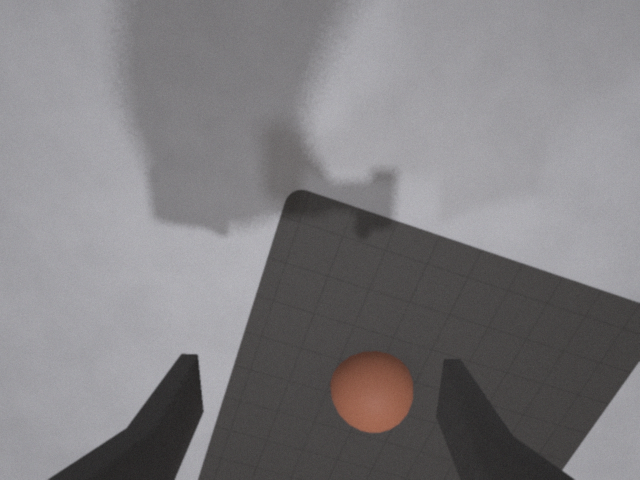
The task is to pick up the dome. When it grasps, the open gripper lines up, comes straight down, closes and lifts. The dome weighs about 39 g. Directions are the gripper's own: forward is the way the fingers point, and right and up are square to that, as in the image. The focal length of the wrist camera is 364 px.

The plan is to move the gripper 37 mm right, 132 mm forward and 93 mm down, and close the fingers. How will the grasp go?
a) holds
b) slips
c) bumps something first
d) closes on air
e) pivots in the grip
a
